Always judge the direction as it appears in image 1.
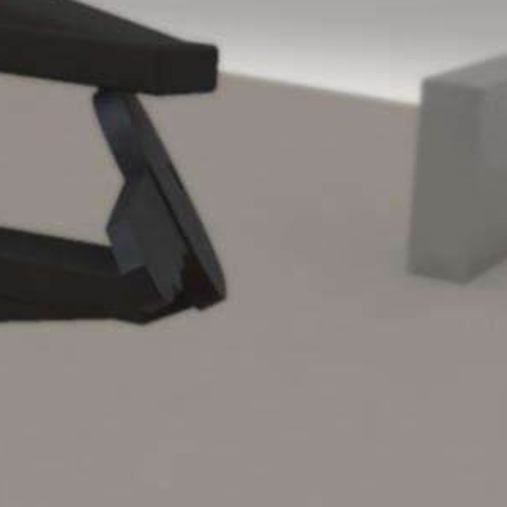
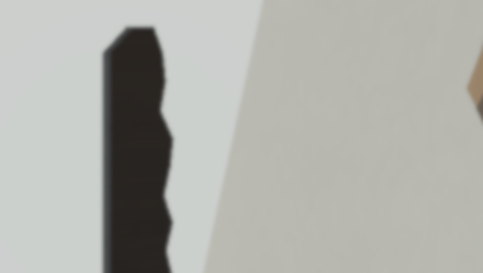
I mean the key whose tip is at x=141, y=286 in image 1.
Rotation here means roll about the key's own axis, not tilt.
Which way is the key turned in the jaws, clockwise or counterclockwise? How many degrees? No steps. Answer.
counterclockwise, 30°
